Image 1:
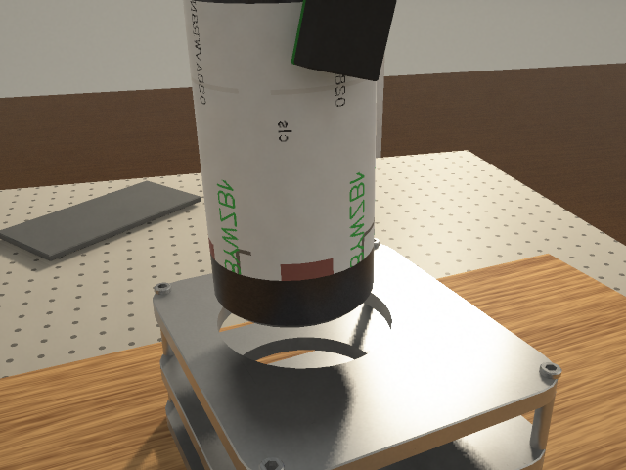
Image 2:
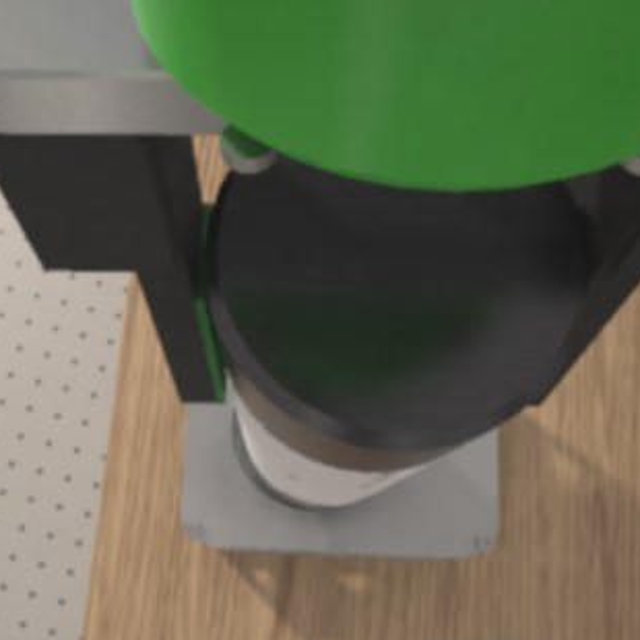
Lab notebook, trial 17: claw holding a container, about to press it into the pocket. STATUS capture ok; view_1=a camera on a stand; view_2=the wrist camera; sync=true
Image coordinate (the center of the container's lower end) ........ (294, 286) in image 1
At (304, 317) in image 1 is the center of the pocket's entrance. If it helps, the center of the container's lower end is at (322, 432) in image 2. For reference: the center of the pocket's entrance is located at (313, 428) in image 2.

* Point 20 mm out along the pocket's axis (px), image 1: (304, 264)
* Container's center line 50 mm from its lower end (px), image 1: (287, 137)
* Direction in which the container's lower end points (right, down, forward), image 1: [0.03, 0.90, 0.44]
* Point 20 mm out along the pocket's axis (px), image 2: (316, 413)
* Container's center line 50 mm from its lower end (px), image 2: (341, 390)
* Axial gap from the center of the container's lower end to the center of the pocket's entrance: 14.2 mm
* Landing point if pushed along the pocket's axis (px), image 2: (320, 442)
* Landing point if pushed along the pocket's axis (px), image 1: (294, 324)
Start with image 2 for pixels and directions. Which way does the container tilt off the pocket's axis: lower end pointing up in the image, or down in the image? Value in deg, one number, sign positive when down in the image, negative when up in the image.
-2.1
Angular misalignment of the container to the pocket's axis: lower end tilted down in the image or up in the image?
Up
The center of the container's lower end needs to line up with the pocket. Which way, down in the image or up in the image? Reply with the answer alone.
Up
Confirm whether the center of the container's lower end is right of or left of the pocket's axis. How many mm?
Right, 2.3 mm
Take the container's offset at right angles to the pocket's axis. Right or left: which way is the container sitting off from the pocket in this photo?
right
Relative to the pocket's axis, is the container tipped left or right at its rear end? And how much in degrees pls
Right, 1.2°
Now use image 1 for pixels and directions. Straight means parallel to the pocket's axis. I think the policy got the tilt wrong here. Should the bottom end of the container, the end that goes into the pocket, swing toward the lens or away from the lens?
toward
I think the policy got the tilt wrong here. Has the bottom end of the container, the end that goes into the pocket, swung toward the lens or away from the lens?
away
